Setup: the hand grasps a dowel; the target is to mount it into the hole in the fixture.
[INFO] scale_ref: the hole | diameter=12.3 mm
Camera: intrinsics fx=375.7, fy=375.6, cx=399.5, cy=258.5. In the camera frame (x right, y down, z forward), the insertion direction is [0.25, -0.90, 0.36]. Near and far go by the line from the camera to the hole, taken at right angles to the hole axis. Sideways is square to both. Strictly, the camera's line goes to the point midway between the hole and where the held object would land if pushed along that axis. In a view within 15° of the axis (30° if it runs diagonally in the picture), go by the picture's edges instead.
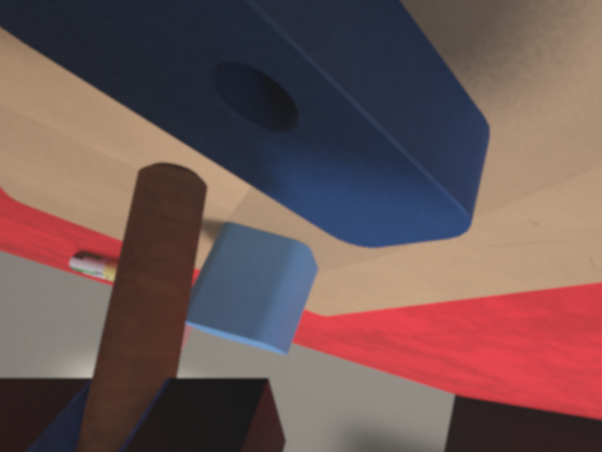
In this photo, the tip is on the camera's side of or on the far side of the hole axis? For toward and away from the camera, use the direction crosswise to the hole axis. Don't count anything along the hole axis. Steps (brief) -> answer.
Tip at [175, 173], hole at [255, 101]
Gap along the axis ≈ 8.2 mm
Pushed straight in, it lands at [197, 134]
Its miss has a component of 57.8 px away from the camera
Scale that way ≈ 3.16 px/mm
Offset = 57.8 / 3.16 = 18.3 mm
Answer: far side
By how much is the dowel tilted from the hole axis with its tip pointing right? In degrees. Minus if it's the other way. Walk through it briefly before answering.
Tip at [175, 173]
30 mm back along its center line: [139, 363]
If it were straight, that would be at [72, 355]
The difference has a component of 64.8 px right
At about 8.58 px/mm, that's 64.8 / 8.58 = 7.6 mm
Its back end leans asin(7.6 / 30) = 15° that way, so its tip points left
Answer: -15
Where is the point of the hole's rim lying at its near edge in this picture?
[269, 78]
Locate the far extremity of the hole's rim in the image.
[242, 120]
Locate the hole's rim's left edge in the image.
[210, 72]
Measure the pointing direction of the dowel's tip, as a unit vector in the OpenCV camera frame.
[0.00, -0.96, 0.29]
